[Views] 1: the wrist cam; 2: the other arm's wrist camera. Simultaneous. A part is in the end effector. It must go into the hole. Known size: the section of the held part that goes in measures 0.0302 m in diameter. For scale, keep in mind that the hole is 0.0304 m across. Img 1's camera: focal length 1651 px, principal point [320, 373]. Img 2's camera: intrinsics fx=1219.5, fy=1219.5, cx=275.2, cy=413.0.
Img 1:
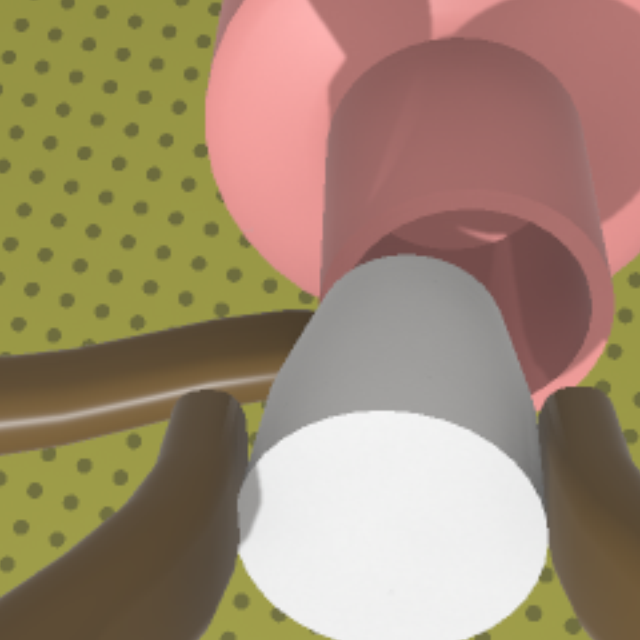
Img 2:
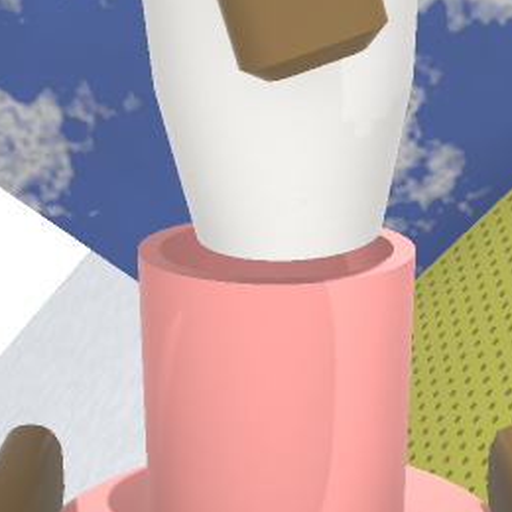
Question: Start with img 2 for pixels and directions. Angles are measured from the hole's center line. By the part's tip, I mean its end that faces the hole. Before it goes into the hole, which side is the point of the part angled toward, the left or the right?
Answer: It's angled toward the right.

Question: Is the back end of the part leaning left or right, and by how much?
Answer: Left, 2.4°

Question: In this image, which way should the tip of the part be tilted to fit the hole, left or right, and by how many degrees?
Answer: Left, 2.4 degrees

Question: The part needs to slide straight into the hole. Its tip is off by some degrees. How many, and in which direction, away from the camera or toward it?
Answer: 4.5 degrees, away from the camera.

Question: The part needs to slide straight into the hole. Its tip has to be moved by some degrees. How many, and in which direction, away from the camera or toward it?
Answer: 4.5 degrees, toward the camera.

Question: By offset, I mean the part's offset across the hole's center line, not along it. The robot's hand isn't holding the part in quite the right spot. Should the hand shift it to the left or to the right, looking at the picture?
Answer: It should shift it to the left.

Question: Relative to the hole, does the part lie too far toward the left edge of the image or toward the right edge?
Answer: It lies too far toward the right edge.

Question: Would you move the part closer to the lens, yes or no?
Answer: No

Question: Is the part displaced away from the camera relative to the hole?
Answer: No

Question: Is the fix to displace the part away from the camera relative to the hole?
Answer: Yes
